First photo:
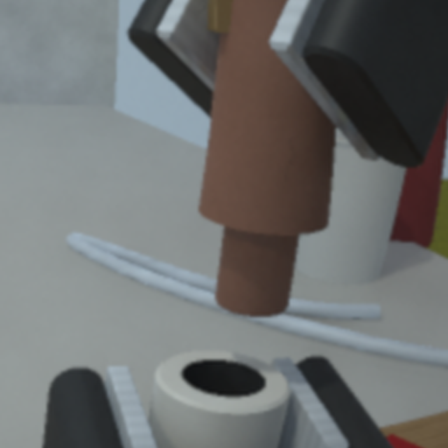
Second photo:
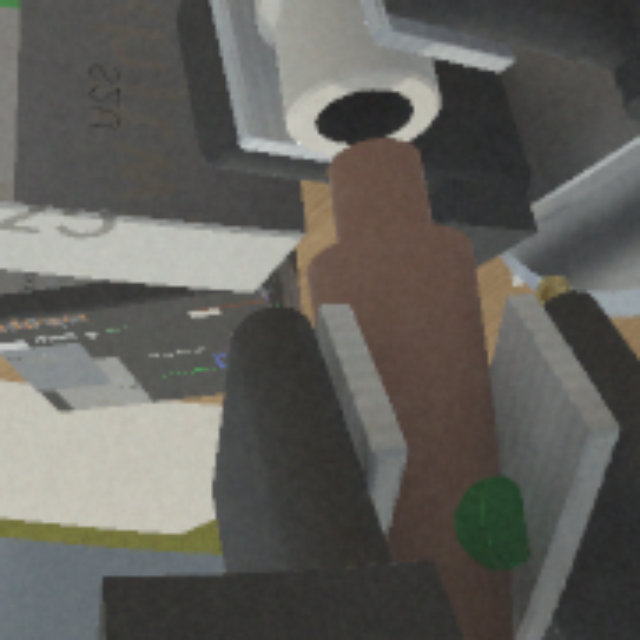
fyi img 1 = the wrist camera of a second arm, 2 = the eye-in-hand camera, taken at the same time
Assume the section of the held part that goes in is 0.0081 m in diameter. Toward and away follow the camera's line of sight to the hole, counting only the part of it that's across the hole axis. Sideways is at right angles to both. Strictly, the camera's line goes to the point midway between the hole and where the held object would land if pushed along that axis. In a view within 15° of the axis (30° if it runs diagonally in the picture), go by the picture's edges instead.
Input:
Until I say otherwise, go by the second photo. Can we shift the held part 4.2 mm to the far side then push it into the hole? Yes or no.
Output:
Yes. It's already straight, so go ahead.
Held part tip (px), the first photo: [251, 303]
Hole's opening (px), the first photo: [223, 377]
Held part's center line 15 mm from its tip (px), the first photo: [269, 165]
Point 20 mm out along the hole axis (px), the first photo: [251, 191]
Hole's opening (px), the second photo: [364, 117]
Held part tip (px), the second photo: [373, 161]
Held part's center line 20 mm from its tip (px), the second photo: [407, 380]
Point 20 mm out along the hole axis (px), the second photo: [396, 317]
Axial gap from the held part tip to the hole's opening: 7.1 mm
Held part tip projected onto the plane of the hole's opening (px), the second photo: [361, 93]
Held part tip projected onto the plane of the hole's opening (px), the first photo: [240, 364]
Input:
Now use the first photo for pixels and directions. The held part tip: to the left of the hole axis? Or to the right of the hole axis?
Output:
Right
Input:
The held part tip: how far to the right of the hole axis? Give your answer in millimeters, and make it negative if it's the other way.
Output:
1.6
